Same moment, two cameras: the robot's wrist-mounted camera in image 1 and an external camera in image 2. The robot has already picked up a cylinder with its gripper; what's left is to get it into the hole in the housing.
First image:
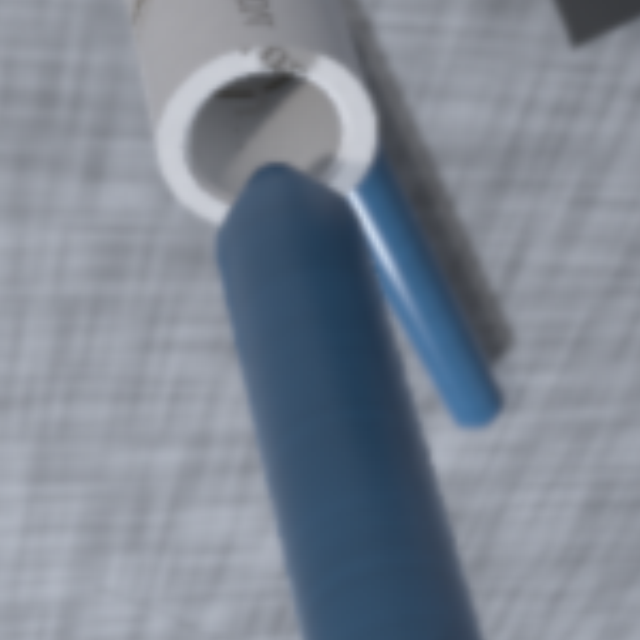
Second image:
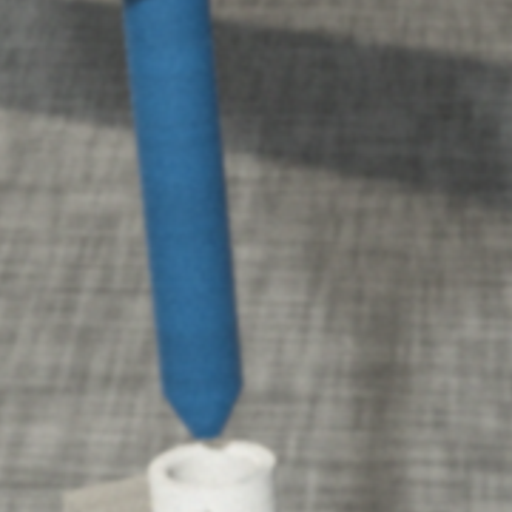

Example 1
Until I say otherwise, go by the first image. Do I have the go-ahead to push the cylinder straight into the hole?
Yes. It's lined up and straight, so slide it straight in.
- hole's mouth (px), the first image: (267,142)
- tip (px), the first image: (275,185)
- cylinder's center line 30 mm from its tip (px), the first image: (386,615)
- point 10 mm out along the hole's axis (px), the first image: (299,266)
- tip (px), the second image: (207,433)
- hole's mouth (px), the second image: (211,465)
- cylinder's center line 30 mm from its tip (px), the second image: (177,123)
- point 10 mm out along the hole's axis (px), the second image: (201,366)
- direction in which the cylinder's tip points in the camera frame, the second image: [0.10, 0.91, 0.41]
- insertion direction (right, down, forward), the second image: [0.10, 0.90, 0.42]
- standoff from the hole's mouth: 3.3 mm
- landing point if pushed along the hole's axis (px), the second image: (210,466)
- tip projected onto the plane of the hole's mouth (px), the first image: (265,145)
